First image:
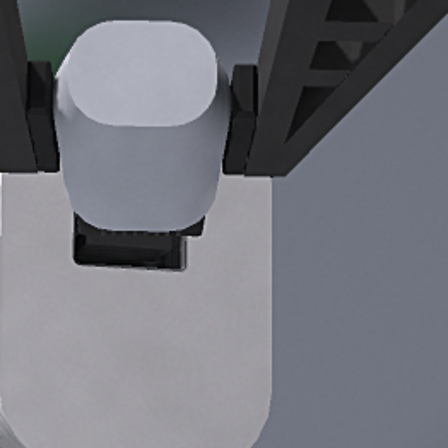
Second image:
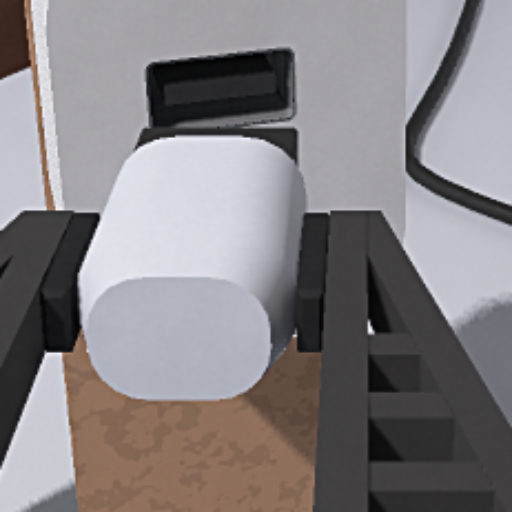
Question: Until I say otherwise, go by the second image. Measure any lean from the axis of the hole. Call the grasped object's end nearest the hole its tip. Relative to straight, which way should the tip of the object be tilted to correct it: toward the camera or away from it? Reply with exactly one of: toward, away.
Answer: toward
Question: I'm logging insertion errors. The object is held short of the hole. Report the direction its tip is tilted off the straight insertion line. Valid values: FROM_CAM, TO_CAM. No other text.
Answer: FROM_CAM
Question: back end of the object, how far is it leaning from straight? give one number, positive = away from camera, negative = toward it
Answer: -11°
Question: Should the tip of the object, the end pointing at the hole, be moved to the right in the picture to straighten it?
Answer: No
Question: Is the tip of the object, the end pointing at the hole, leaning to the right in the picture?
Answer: Yes
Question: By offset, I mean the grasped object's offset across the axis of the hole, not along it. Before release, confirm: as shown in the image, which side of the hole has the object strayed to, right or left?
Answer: Left
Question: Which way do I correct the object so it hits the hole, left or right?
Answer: right
